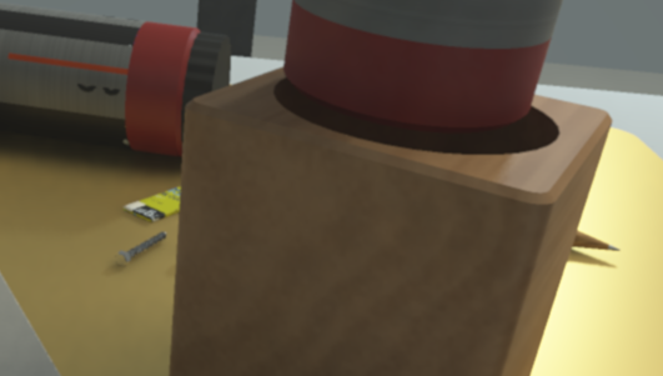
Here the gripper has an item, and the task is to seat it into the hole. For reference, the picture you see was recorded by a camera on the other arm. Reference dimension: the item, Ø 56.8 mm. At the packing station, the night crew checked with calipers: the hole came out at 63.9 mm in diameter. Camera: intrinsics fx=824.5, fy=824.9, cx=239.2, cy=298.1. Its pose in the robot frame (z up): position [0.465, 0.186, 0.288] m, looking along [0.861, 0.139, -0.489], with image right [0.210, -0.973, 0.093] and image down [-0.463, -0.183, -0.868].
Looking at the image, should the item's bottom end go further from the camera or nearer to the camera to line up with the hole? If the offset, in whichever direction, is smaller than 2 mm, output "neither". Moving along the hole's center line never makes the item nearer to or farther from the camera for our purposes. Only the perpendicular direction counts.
nearer
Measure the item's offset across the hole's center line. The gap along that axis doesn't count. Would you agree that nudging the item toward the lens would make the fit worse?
No
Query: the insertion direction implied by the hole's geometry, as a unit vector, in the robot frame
[0.00, 0.00, -1.00]
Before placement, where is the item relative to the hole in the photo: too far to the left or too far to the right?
It's too far to the left.
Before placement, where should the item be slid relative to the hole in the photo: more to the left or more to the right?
It should be slid more to the right.
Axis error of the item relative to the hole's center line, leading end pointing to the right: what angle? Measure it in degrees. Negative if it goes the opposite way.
-1
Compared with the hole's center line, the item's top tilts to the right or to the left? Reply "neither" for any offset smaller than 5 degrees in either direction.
neither
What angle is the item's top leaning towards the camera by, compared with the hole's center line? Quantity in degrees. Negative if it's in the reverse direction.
2
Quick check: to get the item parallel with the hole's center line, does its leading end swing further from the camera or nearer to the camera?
nearer
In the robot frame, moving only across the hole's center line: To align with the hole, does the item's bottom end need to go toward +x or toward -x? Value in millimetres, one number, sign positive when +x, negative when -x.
-6.5
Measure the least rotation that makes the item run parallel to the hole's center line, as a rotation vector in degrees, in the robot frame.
[-1, 2, 0]
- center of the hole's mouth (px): (413, 105)
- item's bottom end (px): (403, 90)
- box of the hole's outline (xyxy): [274, 68, 559, 154]
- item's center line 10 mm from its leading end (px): (412, 47)
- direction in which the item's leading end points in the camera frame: [-0.10, 0.84, 0.53]
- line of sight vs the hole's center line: 75 degrees
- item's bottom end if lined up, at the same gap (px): (414, 99)
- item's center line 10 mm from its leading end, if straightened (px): (411, 47)
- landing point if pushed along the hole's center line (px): (402, 96)
